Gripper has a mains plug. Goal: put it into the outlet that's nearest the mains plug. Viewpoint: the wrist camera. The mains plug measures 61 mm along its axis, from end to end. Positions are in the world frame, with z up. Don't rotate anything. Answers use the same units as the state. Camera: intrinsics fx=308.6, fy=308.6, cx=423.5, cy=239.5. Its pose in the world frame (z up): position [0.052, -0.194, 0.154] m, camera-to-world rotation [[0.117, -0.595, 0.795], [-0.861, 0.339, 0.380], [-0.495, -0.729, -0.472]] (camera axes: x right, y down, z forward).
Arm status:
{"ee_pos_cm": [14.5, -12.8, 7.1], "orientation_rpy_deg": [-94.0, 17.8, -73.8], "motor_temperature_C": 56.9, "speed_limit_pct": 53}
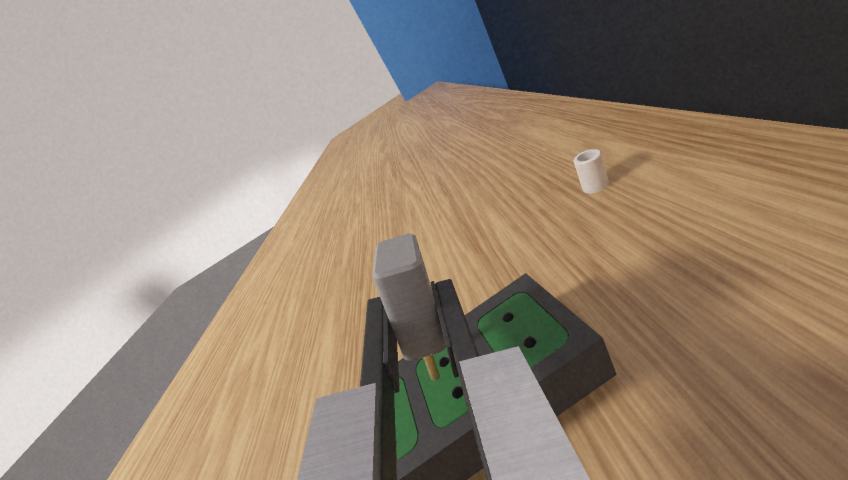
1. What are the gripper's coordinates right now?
[14.5, -12.8, 7.1]
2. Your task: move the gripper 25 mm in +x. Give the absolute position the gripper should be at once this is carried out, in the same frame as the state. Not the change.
[17.0, -12.8, 7.1]
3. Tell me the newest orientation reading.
[-94.0, 17.8, -73.8]
